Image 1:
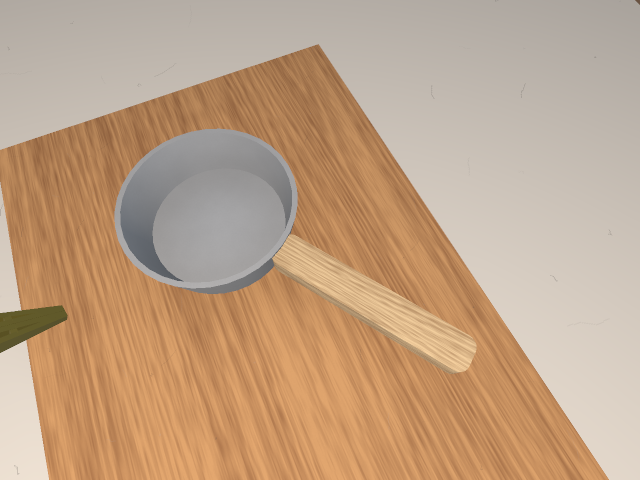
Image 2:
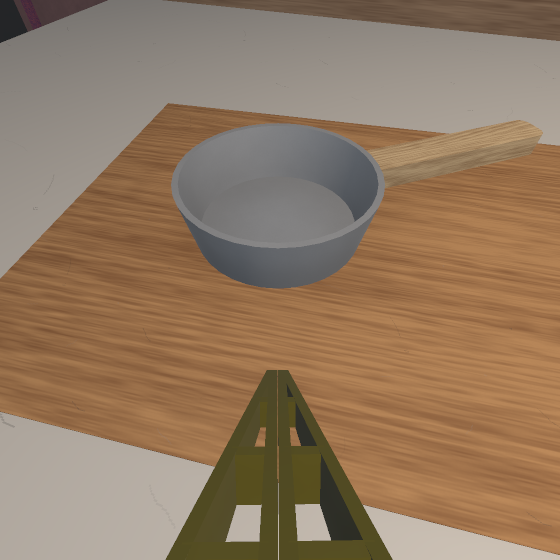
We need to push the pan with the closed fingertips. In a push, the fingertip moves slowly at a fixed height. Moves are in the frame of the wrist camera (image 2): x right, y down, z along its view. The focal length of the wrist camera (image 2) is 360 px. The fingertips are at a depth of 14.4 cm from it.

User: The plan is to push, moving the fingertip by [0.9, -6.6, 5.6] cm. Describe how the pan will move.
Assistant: It slides along with almost no turn.
